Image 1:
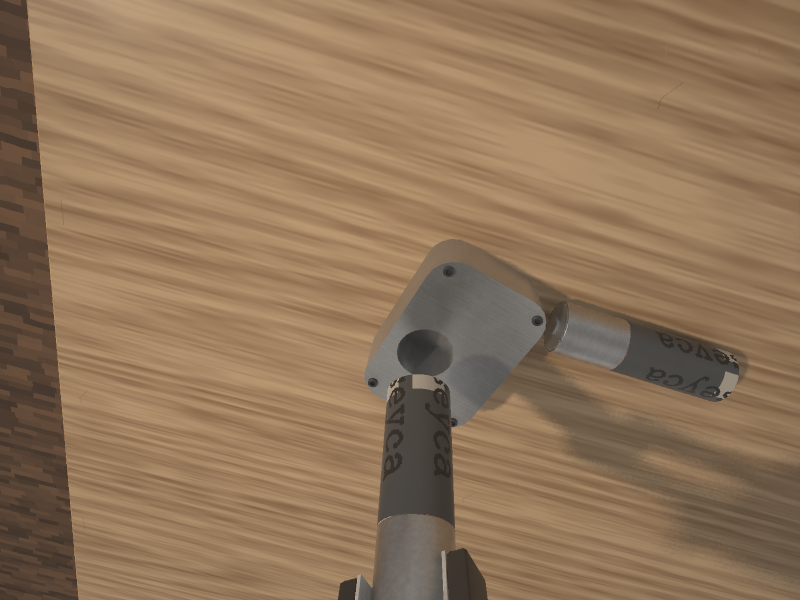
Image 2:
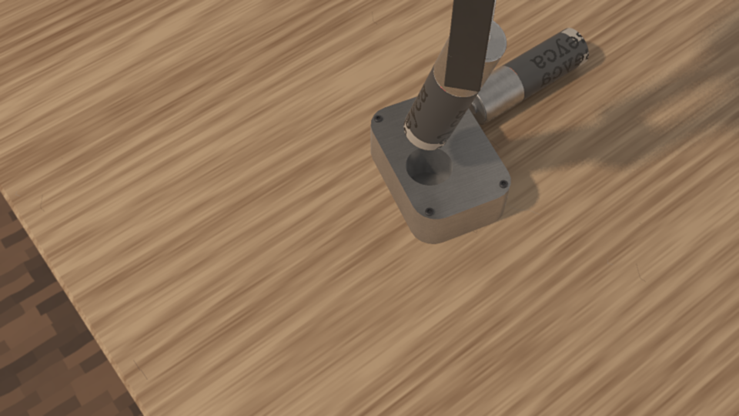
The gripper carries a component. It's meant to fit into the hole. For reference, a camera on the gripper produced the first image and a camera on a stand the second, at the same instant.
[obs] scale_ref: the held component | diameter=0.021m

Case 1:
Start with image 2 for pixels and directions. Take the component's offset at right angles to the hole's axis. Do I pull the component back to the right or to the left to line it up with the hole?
right
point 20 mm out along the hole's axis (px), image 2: (431, 140)
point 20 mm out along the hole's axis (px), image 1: (422, 386)
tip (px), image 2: (426, 129)
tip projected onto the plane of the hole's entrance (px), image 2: (423, 164)
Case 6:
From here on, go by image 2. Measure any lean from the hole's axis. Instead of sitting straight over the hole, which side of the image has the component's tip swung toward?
Left
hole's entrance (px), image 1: (425, 353)
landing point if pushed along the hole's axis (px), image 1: (422, 348)
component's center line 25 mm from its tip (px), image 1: (417, 461)
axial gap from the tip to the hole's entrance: 27.1 mm
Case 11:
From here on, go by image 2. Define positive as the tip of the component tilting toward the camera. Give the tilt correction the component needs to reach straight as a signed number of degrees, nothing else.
6.0
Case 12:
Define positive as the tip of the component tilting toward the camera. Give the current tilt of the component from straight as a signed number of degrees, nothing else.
-6.0
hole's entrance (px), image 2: (429, 165)
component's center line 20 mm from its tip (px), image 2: (440, 106)
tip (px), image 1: (418, 393)
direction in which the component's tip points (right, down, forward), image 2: [-0.23, 0.41, 0.88]
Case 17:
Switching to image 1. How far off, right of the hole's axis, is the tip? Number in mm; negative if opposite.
-1.3
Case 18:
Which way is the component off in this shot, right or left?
It's off to the left.
